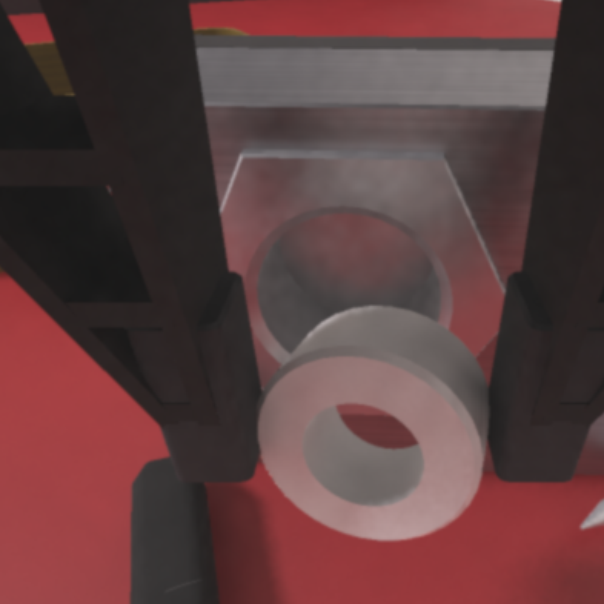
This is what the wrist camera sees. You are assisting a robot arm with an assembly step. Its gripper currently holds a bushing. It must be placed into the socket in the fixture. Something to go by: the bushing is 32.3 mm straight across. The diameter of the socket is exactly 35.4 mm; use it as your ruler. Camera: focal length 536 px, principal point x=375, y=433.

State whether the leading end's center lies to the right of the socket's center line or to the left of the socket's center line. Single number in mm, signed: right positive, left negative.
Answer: 8.3
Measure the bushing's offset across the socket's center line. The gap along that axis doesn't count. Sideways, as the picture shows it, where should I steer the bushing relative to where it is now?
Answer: Further left
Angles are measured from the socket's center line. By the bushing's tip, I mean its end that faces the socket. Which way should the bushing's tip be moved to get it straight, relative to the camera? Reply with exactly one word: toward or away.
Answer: toward
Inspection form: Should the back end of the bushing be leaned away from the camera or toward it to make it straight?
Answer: The back end should be leaned 9° away from the camera.
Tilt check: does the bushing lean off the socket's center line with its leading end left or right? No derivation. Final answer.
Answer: Right
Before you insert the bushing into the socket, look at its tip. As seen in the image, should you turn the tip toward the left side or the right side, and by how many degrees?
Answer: The left side, 13 degrees
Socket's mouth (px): x=348, y=310
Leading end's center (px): x=386, y=404
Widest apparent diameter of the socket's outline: 188 px
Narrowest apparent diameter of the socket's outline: 162 px
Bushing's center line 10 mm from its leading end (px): x=370, y=439
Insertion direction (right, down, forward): [0.05, -0.71, 0.71]
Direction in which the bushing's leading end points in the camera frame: [0.25, -0.55, 0.80]
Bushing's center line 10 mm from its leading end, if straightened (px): x=384, y=450
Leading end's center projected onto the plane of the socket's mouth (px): x=391, y=316
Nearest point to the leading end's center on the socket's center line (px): x=334, y=397
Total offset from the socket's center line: 8.3 mm
